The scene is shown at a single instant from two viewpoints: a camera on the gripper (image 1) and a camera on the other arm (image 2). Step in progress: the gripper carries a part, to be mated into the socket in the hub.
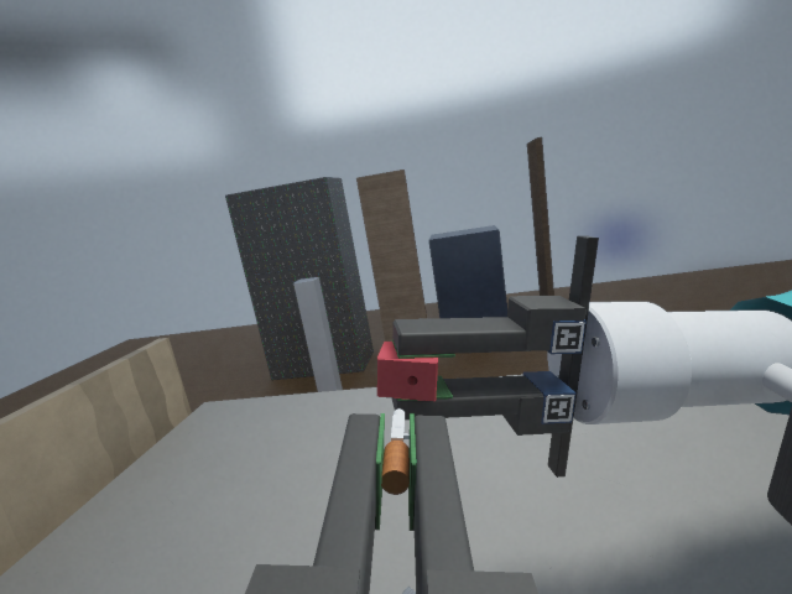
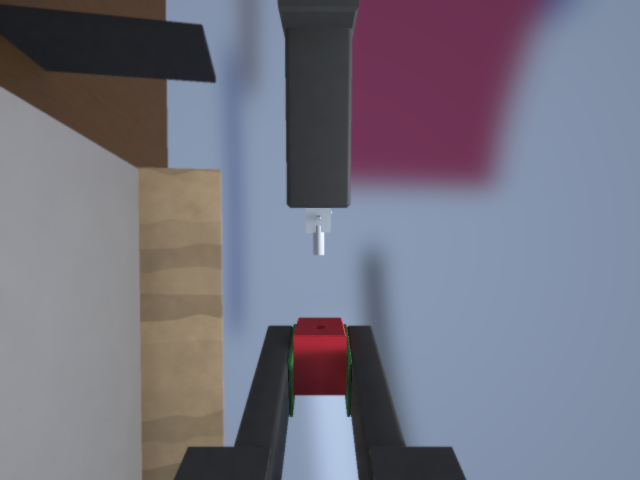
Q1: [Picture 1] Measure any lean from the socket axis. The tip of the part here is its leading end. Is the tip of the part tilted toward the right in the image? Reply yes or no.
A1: no
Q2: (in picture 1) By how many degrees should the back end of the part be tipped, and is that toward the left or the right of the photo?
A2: 5°, toward the left.
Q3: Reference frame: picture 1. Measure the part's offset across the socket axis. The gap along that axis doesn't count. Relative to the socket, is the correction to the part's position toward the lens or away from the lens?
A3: Toward the lens
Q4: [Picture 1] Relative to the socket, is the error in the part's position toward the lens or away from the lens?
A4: Away from the lens
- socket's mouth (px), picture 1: [412, 380]
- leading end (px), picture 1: [399, 413]
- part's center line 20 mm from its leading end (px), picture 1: [397, 443]
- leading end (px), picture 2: [318, 254]
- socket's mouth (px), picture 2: [319, 327]
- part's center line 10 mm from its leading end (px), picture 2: [318, 230]
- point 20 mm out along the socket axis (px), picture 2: [319, 279]
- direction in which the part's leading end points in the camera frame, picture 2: [0.00, 0.99, 0.10]
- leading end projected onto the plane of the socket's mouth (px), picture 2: [318, 325]
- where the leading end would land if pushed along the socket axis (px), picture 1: [406, 381]
